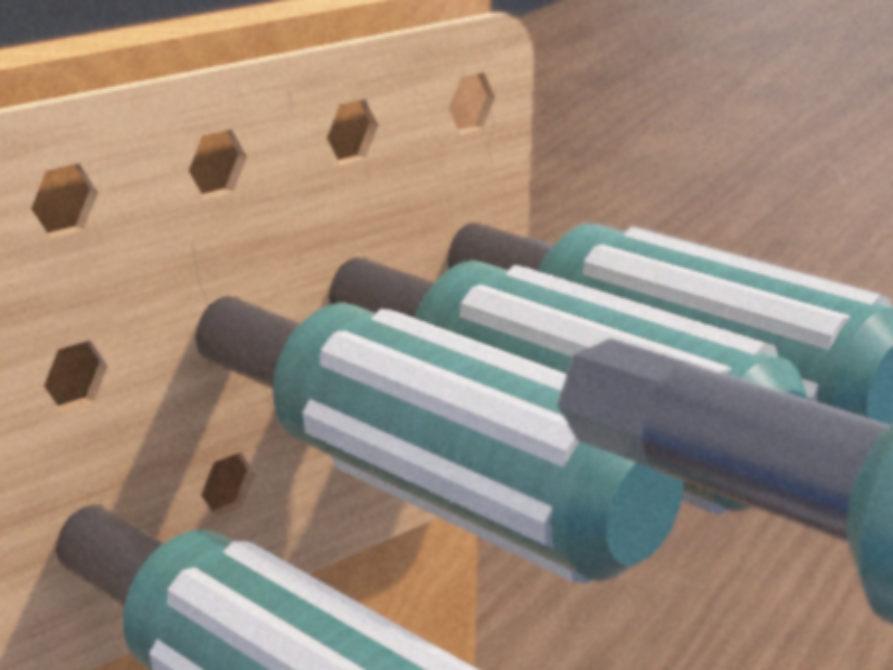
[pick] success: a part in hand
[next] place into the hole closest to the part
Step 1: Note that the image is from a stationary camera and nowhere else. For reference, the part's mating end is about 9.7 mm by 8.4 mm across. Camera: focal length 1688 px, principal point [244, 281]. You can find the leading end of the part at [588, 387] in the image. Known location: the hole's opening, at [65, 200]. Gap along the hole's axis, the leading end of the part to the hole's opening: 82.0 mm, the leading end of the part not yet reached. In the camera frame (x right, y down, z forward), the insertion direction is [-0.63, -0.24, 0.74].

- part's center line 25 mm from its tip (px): [834, 472]
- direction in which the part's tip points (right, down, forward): [-0.62, -0.22, 0.75]
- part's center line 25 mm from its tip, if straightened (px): [835, 478]
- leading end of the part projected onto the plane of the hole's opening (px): [77, 198]

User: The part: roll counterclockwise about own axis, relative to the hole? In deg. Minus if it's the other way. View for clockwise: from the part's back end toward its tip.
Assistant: 3

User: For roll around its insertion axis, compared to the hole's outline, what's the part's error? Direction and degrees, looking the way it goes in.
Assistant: Counterclockwise 3°

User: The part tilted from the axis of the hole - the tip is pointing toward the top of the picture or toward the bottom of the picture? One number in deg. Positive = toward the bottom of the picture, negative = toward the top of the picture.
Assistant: 1

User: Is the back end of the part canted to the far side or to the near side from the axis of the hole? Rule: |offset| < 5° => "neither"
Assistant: neither

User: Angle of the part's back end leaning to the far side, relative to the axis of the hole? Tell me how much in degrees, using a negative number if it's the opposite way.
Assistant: -1

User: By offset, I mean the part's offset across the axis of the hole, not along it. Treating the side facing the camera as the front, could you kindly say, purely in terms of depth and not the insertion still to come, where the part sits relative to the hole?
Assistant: Behind it

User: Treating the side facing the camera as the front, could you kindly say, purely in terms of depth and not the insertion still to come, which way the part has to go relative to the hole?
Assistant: Toward the front
